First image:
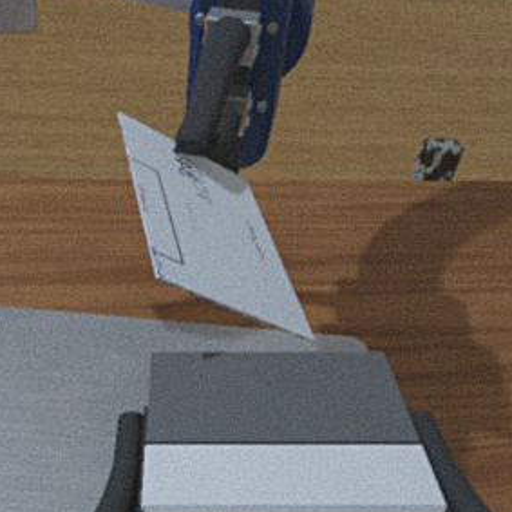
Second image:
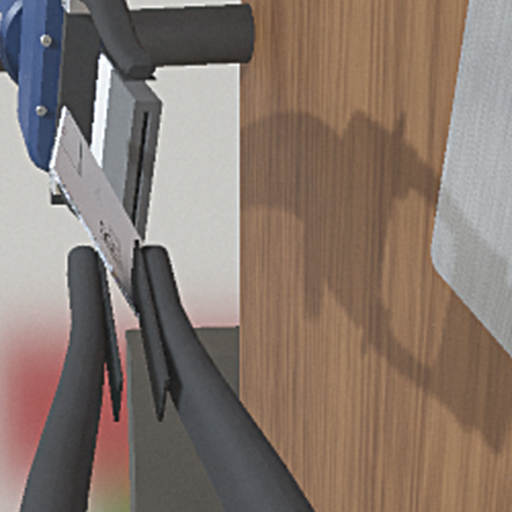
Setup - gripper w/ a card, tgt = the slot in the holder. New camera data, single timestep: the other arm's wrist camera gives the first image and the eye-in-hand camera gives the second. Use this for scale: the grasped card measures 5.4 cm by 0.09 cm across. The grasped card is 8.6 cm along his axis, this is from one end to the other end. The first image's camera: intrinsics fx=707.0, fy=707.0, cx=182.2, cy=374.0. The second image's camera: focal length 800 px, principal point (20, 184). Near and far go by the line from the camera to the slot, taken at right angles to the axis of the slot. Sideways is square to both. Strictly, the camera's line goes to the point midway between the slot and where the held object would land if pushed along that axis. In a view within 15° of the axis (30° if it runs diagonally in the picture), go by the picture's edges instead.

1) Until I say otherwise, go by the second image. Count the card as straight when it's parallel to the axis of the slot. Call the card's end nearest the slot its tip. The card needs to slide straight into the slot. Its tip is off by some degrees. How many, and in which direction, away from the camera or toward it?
14 degrees, away from the camera.
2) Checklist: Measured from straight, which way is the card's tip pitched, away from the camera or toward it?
The tip is pitched 14° away from the camera.
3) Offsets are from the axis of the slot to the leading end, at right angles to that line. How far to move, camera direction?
12.1 mm away from the camera.
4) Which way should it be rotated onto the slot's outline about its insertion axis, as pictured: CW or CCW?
CW
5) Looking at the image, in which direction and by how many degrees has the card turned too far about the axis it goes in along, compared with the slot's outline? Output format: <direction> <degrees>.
counterclockwise 33
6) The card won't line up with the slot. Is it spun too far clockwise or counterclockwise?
It's spun 33° too far counterclockwise.
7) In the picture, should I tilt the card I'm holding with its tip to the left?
Yes
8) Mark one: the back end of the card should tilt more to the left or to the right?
right
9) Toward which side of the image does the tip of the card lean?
Right
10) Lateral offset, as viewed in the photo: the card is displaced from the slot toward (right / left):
Left
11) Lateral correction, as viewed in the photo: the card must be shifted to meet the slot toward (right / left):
Right
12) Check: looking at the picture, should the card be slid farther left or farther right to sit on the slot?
Farther right
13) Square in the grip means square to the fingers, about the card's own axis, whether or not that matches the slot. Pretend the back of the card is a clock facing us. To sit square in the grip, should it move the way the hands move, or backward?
It should move the way the hands move, 30°.
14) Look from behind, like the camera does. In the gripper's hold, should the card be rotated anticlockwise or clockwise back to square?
It should be rotated clockwise by 30 degrees.
